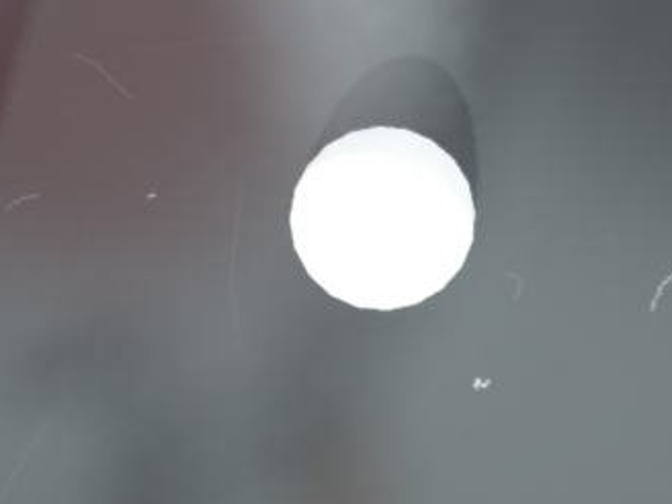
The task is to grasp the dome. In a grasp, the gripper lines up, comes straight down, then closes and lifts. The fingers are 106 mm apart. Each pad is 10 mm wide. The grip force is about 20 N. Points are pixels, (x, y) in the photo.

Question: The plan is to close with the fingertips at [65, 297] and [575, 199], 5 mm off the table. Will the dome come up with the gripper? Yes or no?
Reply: Yes
